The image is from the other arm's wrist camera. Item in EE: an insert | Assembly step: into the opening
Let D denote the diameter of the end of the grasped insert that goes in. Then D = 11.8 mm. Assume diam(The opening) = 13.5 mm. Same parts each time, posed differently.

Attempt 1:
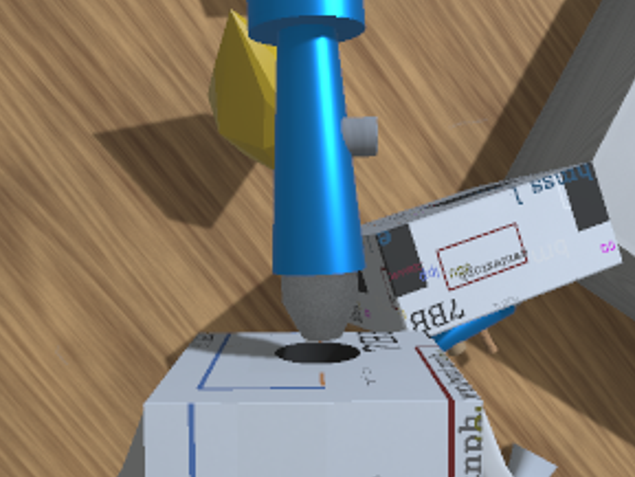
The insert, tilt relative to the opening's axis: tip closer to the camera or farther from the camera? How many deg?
1° closer
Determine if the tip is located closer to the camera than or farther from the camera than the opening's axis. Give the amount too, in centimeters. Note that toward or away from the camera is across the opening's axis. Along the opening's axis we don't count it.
0.5 cm closer
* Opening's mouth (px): (317, 352)

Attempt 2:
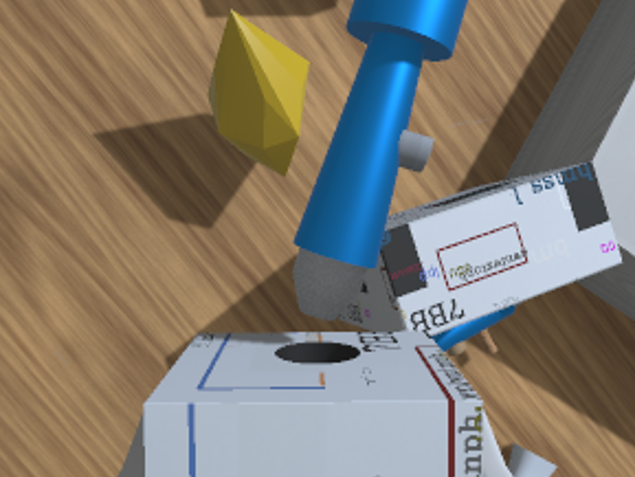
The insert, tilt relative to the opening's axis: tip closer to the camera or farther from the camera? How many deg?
0°
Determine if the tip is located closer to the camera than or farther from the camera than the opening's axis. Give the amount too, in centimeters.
0.3 cm farther
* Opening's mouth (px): (317, 352)

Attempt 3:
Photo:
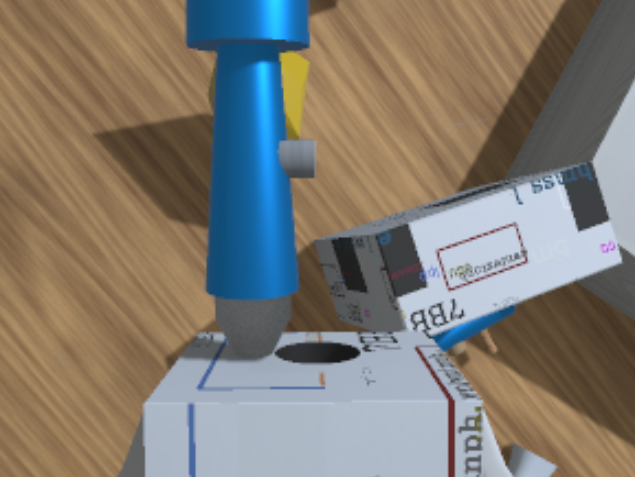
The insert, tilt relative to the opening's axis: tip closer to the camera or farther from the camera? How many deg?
5° farther
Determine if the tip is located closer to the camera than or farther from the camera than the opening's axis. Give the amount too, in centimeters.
0.3 cm closer
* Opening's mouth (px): (317, 352)

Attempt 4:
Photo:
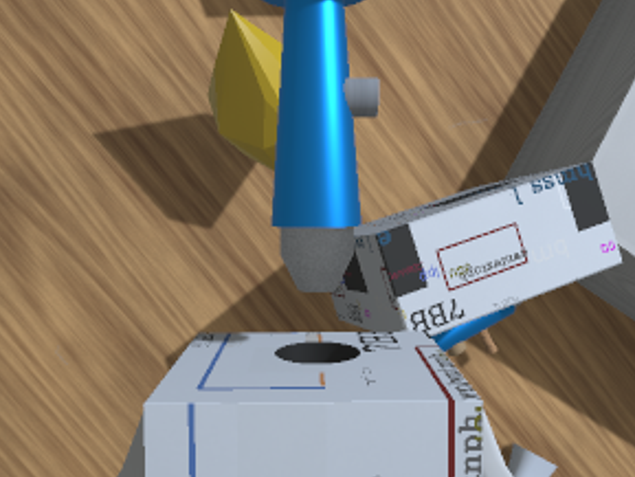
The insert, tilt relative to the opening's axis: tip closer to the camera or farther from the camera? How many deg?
0°
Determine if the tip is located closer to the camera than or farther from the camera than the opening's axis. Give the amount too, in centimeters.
0.0 cm
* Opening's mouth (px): (317, 352)

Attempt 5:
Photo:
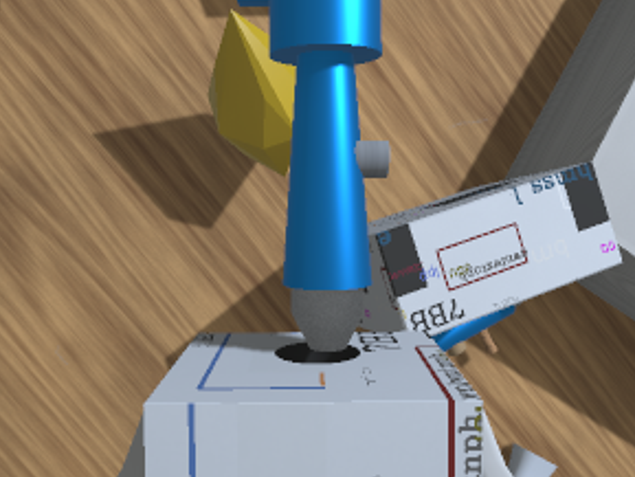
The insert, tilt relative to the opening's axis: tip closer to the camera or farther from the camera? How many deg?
0°
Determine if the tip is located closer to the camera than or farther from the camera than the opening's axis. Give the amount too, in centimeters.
0.0 cm
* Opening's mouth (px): (317, 352)
